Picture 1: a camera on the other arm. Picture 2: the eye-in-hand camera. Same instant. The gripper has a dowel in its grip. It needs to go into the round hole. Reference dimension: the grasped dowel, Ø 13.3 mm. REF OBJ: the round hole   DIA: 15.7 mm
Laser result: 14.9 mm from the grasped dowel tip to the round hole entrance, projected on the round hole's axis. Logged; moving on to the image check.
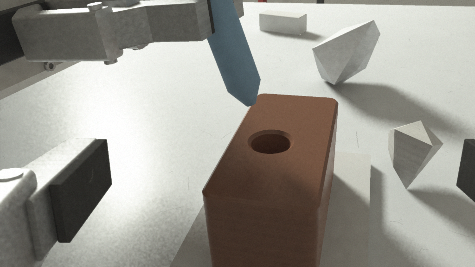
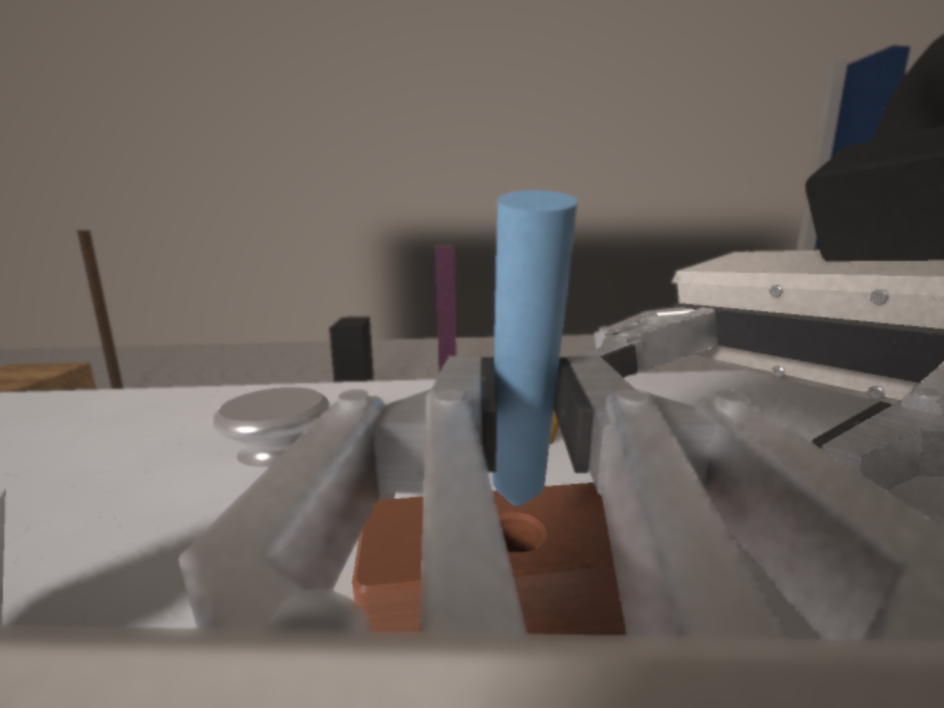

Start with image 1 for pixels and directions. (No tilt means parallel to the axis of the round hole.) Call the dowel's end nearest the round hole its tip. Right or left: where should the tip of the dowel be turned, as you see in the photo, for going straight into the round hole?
left
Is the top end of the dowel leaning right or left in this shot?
Left.
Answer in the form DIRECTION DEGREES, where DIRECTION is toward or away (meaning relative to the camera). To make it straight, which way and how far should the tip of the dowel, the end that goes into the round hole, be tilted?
away 7.4
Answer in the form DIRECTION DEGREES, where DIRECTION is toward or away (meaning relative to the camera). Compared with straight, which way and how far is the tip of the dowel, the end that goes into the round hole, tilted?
toward 7.4
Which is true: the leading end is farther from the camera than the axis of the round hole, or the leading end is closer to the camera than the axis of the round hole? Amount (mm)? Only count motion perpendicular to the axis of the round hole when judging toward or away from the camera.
farther, 3 mm
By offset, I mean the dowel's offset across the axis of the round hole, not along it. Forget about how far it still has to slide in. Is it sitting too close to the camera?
No
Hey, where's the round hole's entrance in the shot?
[270, 141]
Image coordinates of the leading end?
[251, 104]
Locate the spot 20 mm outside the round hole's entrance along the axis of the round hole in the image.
[269, 94]
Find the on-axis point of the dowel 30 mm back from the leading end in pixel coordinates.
[222, 29]
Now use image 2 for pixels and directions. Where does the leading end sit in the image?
[517, 500]
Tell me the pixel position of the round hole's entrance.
[514, 531]
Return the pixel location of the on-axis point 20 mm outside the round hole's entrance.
[515, 467]
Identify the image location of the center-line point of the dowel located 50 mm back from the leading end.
[528, 335]
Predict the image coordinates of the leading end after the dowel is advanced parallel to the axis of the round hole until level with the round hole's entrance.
[516, 549]
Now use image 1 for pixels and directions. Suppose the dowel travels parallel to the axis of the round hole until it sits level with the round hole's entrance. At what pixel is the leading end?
[252, 137]
